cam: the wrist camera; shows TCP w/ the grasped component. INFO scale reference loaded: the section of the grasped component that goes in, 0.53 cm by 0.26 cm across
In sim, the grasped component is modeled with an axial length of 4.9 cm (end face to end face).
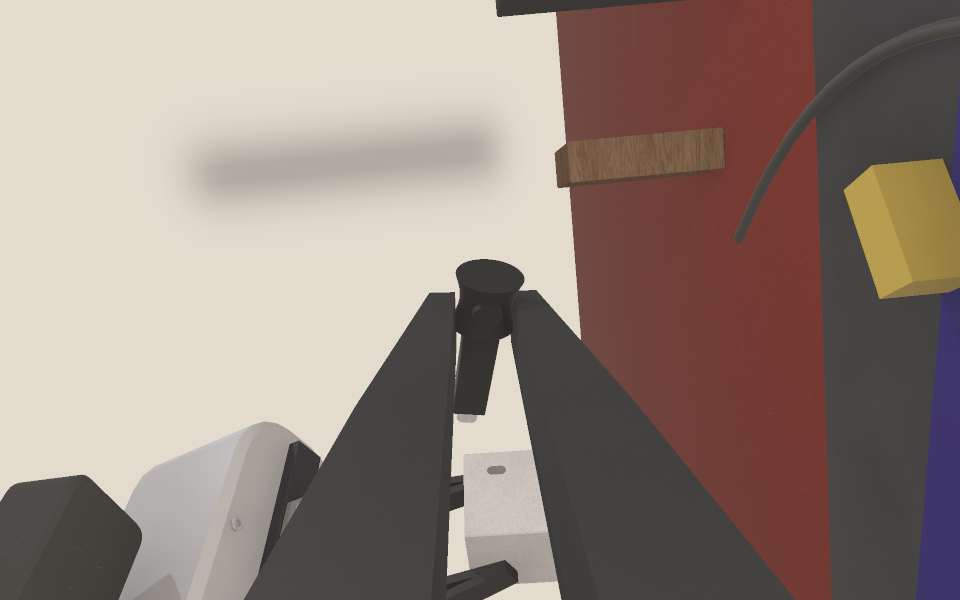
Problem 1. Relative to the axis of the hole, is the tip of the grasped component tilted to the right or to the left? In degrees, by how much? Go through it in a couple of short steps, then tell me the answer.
Tip at (466, 418)
30 mm back along its center line: (479, 337)
If it were straight, that would be at (456, 337)
The difference has a component of 23.3 px to the right
At about 4.29 px/mm, that's 23.3 / 4.29 = 5.4 mm
Its back end leans asin(5.4 / 30) = 10° that way, so its tip points to the left
Answer: 10° left

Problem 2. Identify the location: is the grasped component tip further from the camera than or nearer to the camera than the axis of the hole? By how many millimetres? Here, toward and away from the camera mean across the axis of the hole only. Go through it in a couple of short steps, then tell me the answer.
Tip at (466, 418), hole at (496, 470)
Gap along the axis ≈ 26.1 mm
Pushed straight in, it lands at (473, 474)
Its miss has a component of 2.2 px nearer to the camera
Scale that way ≈ 2.96 px/mm
Offset = 2.2 / 2.96 = 0.7 mm
Answer: 0.7 mm nearer

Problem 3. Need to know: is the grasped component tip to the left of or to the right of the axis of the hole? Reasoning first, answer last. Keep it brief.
Tip at (466, 418), hole at (496, 470)
Gap along the axis ≈ 26.1 mm
Pushed straight in, it lands at (473, 474)
Its miss has a component of 23.4 px to the left
Scale that way ≈ 3.41 px/mm
Offset = 23.4 / 3.41 = 6.9 mm
Answer: left

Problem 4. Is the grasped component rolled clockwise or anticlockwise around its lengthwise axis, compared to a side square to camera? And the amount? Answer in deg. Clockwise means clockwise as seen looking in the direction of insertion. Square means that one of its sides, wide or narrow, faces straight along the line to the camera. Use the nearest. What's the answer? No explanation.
8° anticlockwise

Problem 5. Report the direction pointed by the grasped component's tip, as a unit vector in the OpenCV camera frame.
[-0.11, 0.76, 0.64]

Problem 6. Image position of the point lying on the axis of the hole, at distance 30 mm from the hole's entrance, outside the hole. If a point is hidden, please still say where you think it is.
(491, 404)
